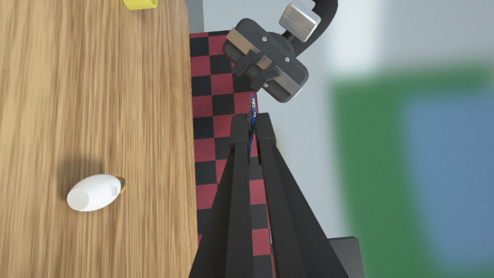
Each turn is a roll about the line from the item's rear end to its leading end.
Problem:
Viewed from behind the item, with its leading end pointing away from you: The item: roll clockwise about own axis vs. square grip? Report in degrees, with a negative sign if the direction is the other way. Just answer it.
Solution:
11.4
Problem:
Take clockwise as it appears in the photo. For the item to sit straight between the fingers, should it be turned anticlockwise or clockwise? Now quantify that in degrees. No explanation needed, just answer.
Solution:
anticlockwise, 11.4°
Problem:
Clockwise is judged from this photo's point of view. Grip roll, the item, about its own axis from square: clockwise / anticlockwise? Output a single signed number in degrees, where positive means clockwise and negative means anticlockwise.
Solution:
11.4
